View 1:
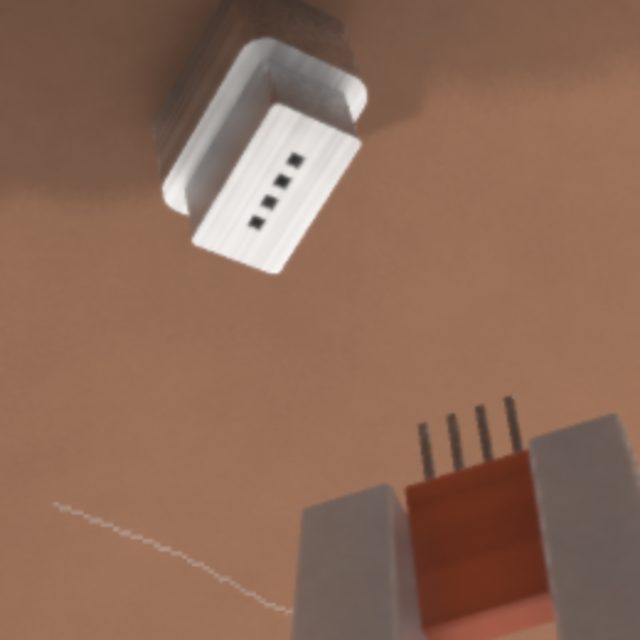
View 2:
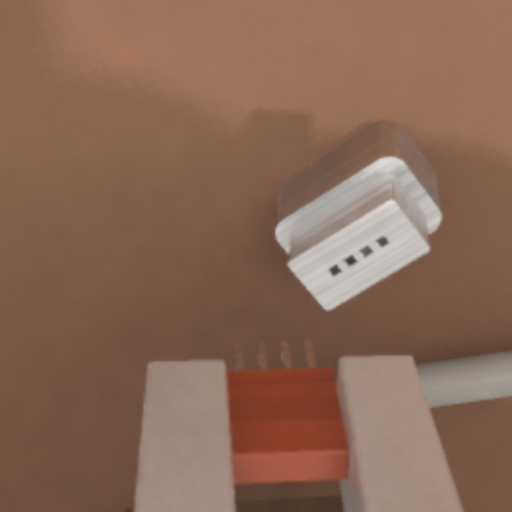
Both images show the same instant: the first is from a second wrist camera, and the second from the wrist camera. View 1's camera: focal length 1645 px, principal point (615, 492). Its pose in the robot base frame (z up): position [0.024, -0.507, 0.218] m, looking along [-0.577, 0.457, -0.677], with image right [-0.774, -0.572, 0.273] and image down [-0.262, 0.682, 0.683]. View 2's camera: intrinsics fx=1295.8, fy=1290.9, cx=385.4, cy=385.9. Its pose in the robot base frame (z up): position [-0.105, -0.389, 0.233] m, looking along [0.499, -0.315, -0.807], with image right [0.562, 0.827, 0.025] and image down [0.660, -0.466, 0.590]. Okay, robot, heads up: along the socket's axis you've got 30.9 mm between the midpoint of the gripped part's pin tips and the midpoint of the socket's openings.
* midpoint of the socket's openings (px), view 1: (275, 192)
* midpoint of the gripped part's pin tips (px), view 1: (466, 412)
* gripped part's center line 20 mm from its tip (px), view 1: (496, 601)
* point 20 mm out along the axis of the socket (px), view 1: (307, 323)
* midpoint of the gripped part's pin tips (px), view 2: (272, 345)
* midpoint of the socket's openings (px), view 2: (358, 256)
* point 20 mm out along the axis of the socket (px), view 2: (360, 342)
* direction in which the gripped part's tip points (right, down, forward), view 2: [-0.15, -0.55, 0.82]
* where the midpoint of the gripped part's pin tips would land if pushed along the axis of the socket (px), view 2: (283, 209)
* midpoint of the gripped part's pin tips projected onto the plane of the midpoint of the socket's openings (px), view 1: (398, 205)
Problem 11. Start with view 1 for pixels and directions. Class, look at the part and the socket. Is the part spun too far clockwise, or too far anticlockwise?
clockwise
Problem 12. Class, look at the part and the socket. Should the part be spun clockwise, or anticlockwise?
anticlockwise
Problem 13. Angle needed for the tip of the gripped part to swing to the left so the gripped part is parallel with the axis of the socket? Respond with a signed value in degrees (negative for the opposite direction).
6
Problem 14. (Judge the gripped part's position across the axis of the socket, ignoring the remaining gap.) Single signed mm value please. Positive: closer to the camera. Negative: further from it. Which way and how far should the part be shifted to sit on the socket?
5
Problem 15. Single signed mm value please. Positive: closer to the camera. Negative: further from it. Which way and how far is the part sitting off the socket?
-5
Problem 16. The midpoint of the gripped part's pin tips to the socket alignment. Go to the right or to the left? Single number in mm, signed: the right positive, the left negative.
-11
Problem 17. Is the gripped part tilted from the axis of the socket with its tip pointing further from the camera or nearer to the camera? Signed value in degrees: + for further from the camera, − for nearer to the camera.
-4
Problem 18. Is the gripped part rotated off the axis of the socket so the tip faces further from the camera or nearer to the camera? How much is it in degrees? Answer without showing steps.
nearer, 4 degrees
